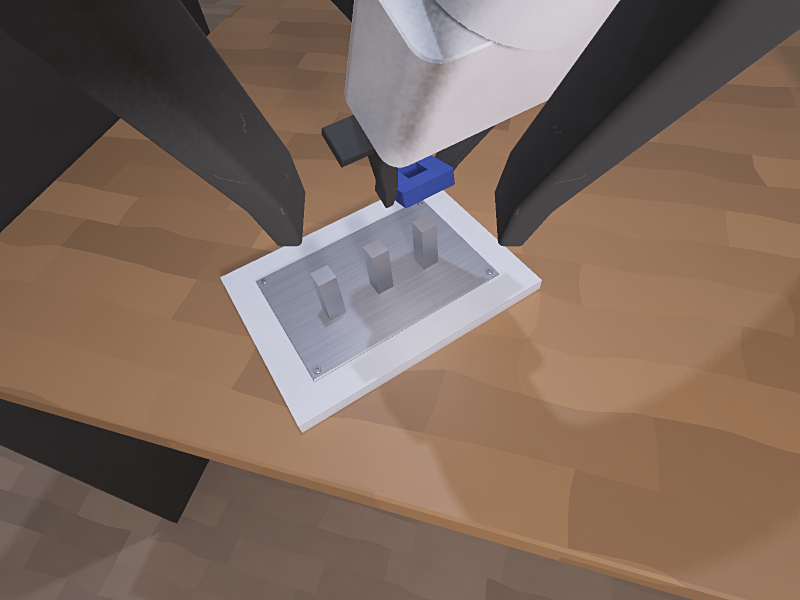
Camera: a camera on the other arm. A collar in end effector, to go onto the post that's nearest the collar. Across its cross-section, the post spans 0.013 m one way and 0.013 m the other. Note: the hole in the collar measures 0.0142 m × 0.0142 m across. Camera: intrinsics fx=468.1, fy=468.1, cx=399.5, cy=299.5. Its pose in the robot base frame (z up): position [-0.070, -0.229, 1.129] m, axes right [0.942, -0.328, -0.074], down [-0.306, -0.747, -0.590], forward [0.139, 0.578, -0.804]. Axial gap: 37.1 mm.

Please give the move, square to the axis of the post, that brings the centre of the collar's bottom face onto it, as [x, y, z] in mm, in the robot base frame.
[5.8, 1.5, 0.0]
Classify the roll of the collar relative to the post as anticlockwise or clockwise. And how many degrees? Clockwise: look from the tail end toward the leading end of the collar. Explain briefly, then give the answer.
Across its leading end, its midline runs from (390, 197) to (439, 173)
Matched to the post, that would run from (390, 197) to (439, 173)
So it's rolled about 0°
Answer: 0°
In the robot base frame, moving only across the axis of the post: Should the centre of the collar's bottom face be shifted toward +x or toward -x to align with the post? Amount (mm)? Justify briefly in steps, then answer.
Move to the right ≈ 5.0 mm, along [0.95, -0.32, 0.00]
Move away from the viewer ≈ 3.3 mm, along [0.32, 0.95, 0.00]
x: 5.0 × 0.95 + 3.3 × 0.32 = 5.8 mm
Answer: 5.8 mm +x
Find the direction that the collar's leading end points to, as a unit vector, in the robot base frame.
[0.04, -0.19, -0.98]
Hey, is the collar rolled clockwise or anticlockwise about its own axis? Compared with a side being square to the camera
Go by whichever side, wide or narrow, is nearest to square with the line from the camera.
Anticlockwise
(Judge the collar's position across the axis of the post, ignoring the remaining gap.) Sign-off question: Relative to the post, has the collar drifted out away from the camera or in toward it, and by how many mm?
In toward the camera, 3.3 mm
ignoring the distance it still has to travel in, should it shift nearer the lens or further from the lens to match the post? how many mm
further from the lens, 3.3 mm
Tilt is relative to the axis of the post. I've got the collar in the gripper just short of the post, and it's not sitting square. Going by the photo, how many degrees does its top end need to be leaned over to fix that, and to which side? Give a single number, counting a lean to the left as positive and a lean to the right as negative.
-6°
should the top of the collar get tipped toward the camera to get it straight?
yes
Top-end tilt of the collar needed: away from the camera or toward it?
The top end needs tilting 10° toward the camera.
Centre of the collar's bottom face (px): (415, 185)
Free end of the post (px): (424, 223)
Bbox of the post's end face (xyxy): [411, 214, 437, 232]
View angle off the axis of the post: 45°
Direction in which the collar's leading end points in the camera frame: [0.17, 0.71, 0.68]
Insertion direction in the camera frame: [0.07, 0.59, 0.80]
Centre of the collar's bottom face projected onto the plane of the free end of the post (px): (417, 227)
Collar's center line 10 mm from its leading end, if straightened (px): (414, 172)
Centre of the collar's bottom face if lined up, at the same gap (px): (422, 181)
